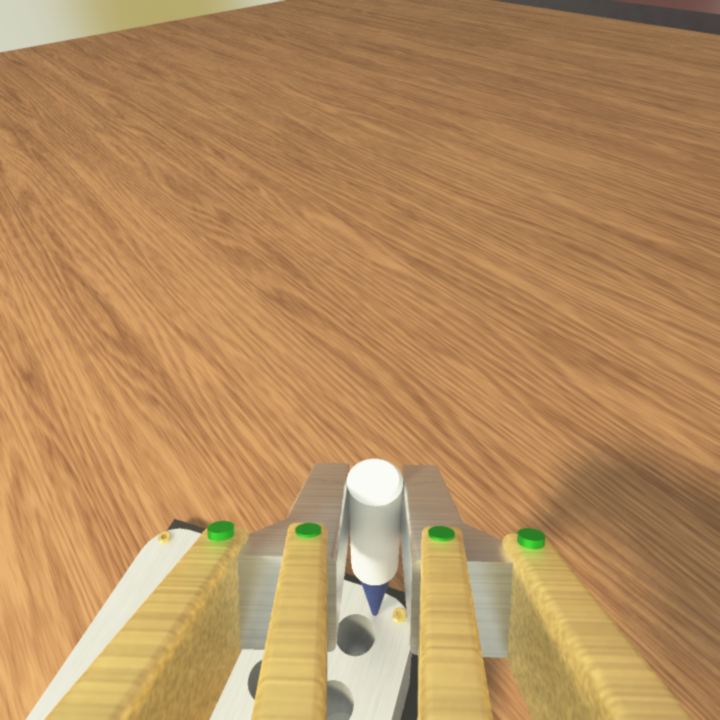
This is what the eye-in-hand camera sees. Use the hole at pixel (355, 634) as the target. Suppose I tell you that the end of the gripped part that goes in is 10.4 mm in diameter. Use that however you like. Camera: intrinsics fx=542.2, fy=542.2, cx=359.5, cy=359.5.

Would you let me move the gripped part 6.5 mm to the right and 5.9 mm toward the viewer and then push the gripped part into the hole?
Not yet. That move goes the wrong way. Move the gripped part 6.5 mm to the left and 5.9 mm toward the viewer. Then guide it straight in.
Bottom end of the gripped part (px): (374,612)
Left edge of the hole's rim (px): (335,636)
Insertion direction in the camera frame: [0.04, 0.74, 0.68]
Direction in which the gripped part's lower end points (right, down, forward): [0.02, 0.74, 0.68]
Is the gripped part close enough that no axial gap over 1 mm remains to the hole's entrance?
Yes
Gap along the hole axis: 0.2 mm
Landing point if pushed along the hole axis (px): (374,612)
